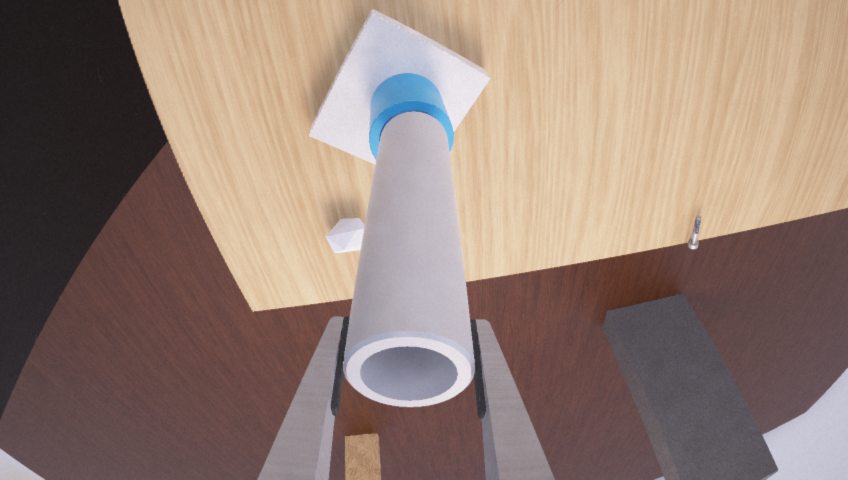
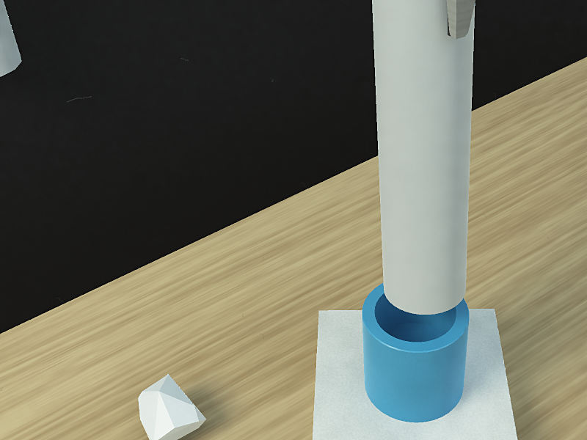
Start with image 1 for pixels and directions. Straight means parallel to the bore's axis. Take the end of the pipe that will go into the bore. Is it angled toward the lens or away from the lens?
Away from the lens
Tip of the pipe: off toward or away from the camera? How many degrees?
Away, 2°
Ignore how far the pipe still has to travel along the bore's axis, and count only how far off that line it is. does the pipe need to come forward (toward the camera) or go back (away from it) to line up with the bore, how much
back, 4 mm
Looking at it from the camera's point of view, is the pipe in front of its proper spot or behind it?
front
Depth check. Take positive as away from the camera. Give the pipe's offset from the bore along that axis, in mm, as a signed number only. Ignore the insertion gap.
-4
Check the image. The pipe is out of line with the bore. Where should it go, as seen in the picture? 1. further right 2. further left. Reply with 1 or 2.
2
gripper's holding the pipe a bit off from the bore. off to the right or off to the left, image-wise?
to the right
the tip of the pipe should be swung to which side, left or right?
left
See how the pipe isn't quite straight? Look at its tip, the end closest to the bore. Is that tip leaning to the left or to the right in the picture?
Right
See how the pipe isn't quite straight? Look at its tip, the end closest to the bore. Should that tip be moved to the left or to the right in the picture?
Left
